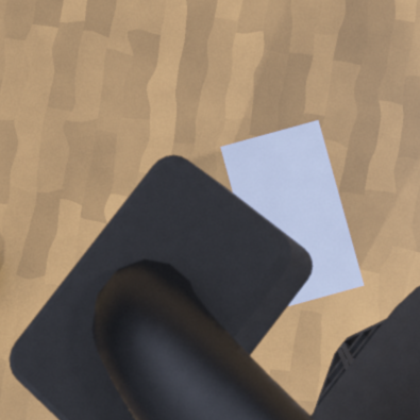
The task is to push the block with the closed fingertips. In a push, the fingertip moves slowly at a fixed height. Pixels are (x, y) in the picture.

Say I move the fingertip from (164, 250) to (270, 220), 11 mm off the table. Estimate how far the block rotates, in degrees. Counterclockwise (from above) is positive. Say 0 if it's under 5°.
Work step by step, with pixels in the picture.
In the picture, it goes mostly right.
The center of mass is at (291, 216).
The push's line passes through the center of mass.
Pushing right, through the center of mass, slides it with almost no turn.
Answer: 0
